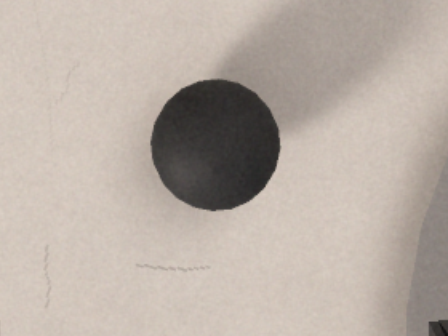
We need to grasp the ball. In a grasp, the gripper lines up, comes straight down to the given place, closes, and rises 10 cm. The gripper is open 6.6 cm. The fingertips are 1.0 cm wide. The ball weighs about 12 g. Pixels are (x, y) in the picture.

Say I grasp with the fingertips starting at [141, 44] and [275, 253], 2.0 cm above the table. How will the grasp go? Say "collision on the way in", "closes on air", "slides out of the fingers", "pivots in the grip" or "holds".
holds
